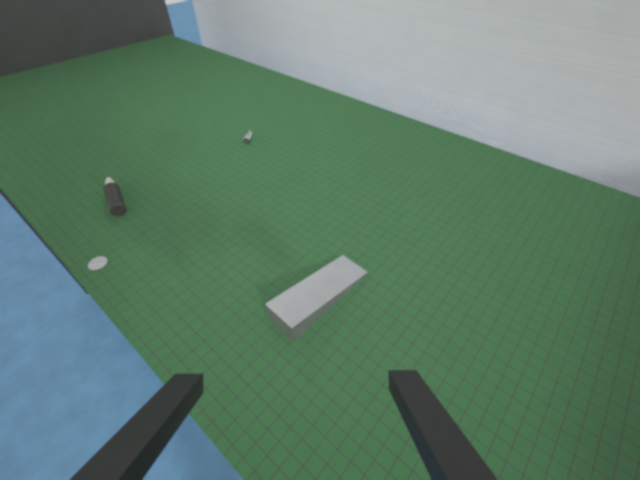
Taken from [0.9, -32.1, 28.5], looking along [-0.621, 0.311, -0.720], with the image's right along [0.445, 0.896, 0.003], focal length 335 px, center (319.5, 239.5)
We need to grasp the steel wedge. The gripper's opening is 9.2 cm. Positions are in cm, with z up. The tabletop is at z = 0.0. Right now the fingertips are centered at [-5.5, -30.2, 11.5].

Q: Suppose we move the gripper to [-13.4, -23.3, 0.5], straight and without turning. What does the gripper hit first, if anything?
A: The steel wedge

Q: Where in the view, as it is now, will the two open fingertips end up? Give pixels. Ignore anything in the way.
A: [287, 318] and [384, 317]

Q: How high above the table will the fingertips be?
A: 0.5 cm

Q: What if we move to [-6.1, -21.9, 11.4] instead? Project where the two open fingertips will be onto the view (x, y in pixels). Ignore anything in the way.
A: [343, 310] and [498, 308]

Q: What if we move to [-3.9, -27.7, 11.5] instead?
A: [262, 389] and [448, 386]

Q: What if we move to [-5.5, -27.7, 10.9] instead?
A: [254, 365] and [426, 363]

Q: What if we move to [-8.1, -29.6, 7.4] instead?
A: [219, 366] and [363, 363]
